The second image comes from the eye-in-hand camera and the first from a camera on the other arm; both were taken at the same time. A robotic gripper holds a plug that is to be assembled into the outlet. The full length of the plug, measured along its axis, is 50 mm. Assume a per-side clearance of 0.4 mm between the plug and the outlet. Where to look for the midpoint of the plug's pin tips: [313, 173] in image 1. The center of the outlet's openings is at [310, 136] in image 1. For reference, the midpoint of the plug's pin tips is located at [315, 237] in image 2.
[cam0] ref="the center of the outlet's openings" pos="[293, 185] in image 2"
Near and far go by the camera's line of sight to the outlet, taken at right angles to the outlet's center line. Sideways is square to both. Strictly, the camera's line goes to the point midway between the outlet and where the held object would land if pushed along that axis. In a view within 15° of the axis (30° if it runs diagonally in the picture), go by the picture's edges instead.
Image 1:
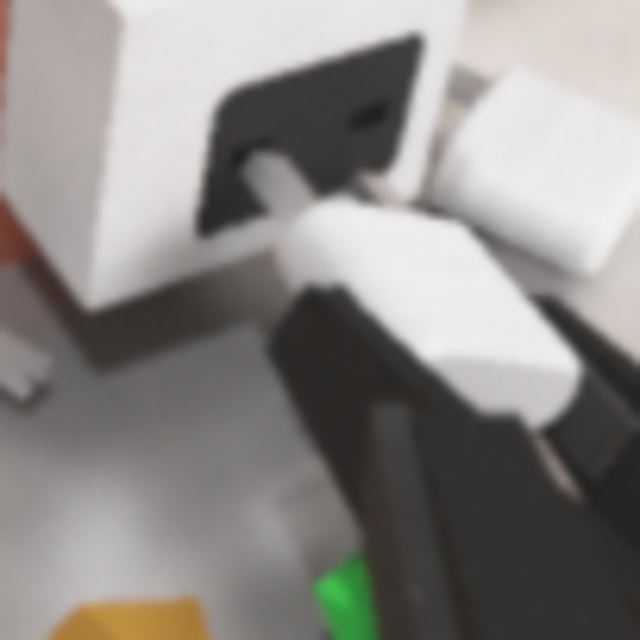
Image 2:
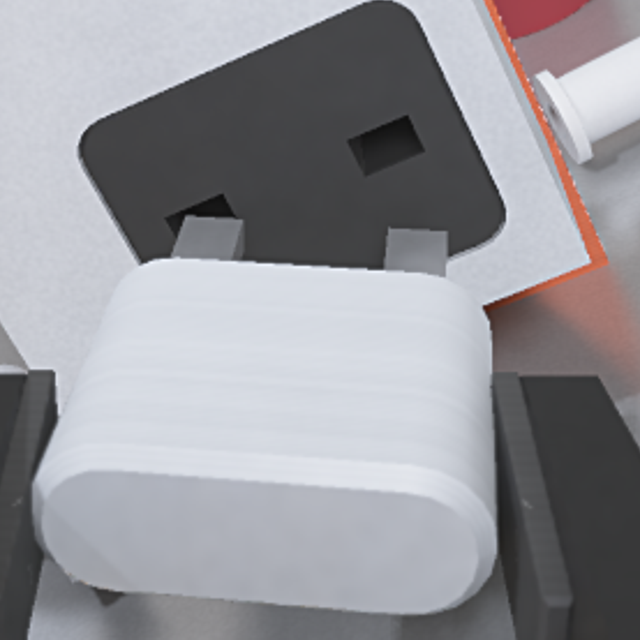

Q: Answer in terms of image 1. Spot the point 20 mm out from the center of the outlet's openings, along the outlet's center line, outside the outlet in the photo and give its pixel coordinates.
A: [384, 218]
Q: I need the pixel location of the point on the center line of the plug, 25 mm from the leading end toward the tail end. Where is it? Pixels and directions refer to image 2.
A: [290, 364]
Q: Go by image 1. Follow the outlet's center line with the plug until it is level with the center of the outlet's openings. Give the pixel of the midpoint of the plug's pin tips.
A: [304, 162]
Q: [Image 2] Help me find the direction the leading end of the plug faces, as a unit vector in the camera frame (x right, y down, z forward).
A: [0.11, -0.38, 0.92]
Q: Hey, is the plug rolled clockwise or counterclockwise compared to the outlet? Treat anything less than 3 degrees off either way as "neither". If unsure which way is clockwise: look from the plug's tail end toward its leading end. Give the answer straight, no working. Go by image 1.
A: Clockwise
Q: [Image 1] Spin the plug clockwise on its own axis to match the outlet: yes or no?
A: No
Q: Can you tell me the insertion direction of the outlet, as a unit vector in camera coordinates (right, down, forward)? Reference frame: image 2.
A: [0.01, -0.39, 0.92]
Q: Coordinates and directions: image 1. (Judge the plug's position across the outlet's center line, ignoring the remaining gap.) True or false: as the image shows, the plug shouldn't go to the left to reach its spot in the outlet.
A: True
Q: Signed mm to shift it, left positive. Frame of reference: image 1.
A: -3.5 mm
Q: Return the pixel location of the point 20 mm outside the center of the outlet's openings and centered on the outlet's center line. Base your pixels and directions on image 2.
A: [293, 278]
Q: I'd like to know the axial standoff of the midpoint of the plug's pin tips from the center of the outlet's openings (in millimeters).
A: 2.6
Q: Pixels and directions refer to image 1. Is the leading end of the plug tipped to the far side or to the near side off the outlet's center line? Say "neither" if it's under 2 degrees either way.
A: Far side
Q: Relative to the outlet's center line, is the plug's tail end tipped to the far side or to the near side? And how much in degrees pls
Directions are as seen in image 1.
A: 5.5 degrees to the near side
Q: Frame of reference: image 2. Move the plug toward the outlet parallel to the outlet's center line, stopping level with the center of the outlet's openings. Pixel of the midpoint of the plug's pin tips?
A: [315, 226]
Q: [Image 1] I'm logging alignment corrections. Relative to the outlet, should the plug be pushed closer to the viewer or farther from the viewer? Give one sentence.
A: It should be pushed closer to the viewer.
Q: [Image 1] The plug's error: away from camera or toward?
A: Away from the camera.
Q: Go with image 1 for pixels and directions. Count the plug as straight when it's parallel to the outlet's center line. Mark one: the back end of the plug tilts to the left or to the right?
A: left
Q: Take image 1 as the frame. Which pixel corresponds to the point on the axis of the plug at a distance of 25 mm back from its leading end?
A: [395, 276]
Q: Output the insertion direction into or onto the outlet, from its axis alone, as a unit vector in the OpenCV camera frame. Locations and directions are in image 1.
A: [-0.49, -0.57, 0.66]
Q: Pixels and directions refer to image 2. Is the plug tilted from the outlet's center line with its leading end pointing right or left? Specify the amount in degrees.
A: 6.0 degrees right
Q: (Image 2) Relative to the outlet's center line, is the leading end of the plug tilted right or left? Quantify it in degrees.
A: 6.0 degrees right
